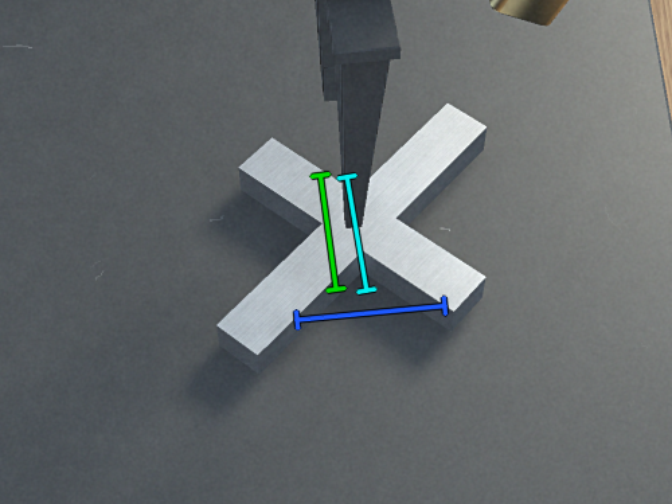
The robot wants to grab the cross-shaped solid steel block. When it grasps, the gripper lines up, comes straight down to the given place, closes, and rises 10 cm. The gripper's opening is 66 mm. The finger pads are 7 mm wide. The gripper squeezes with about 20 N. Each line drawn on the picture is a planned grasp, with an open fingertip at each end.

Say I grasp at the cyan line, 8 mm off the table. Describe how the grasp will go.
It's held firmly, and lifts cleanly.
